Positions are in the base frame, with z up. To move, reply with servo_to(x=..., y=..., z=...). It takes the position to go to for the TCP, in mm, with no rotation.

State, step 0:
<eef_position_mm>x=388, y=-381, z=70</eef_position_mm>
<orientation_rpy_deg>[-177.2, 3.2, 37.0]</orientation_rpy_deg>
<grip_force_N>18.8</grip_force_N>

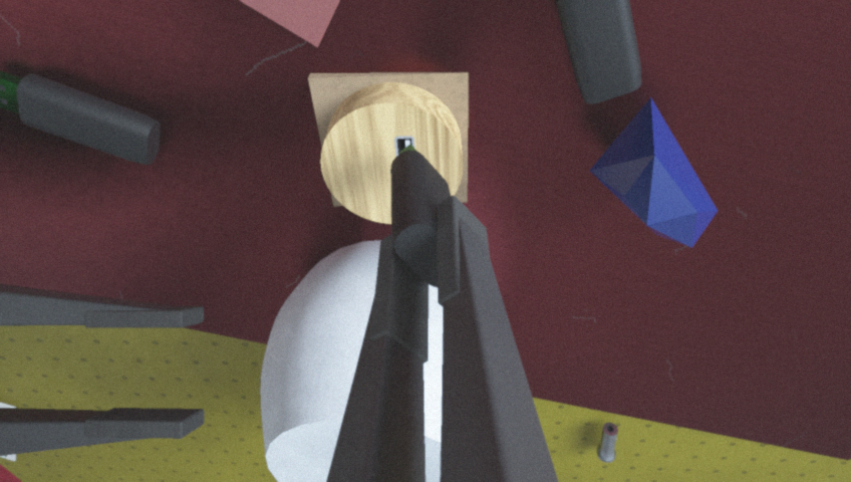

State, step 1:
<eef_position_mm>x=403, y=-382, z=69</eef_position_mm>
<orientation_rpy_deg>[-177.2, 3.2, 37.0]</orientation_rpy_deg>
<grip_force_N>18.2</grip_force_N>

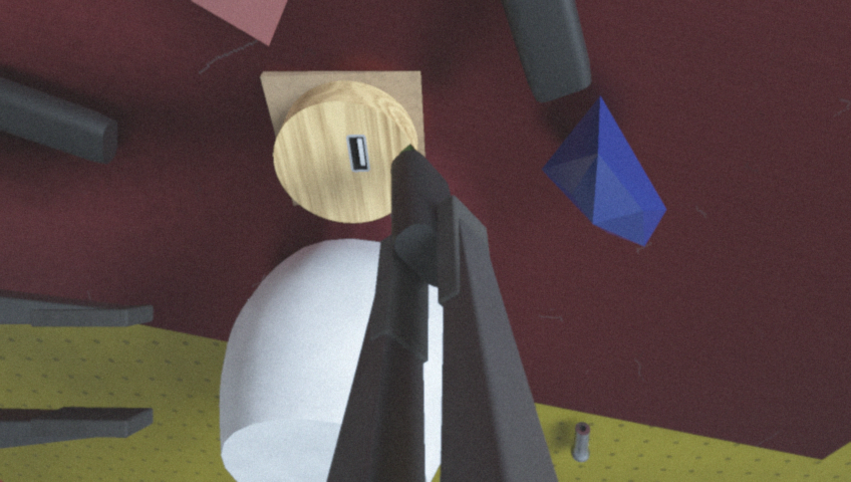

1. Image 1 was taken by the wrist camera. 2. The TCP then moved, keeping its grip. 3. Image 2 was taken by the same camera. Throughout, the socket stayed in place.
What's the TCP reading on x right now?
403 mm
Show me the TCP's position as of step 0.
x=388, y=-381, z=70
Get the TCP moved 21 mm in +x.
servo_to(x=424, y=-382, z=69)
